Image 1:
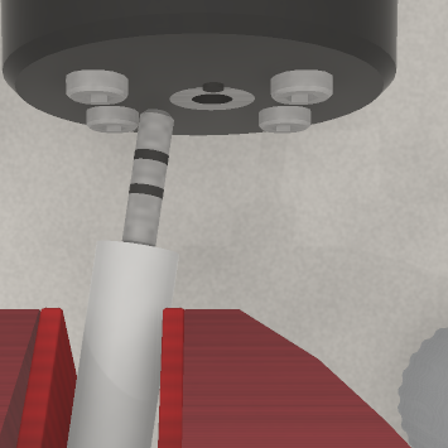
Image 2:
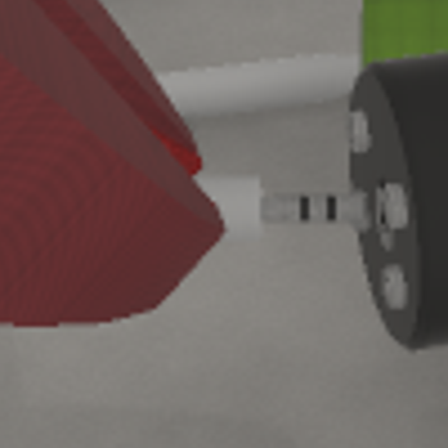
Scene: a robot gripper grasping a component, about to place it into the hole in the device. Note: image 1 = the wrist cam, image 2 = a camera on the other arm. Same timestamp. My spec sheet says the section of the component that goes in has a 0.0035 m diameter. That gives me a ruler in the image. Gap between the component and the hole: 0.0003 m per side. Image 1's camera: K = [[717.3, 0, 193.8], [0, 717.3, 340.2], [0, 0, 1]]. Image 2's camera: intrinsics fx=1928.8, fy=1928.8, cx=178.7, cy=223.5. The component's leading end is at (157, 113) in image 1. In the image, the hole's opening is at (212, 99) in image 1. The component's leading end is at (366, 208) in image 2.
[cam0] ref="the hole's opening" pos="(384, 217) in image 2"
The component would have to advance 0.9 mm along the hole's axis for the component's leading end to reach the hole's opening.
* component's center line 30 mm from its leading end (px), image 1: (115, 402)
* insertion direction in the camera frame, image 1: [0.00, -1.00, -0.07]
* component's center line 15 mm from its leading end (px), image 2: (252, 209)
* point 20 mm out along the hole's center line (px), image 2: (231, 239)
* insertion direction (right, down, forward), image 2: [0.98, -0.14, 0.11]
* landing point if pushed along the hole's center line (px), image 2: (373, 207)
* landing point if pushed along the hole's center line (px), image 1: (157, 103)

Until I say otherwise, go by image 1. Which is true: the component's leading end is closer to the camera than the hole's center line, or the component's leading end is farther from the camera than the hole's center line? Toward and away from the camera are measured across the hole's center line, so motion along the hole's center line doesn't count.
farther

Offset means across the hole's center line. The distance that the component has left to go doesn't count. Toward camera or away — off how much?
1.9 mm away from the camera.

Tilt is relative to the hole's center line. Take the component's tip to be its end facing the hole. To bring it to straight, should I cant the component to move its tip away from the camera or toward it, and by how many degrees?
Tip toward the camera, 3°

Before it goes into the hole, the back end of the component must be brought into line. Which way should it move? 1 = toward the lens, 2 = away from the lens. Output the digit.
2

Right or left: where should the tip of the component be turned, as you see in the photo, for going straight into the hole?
left

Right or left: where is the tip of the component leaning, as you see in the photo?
right

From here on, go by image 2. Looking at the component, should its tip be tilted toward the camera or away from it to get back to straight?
away
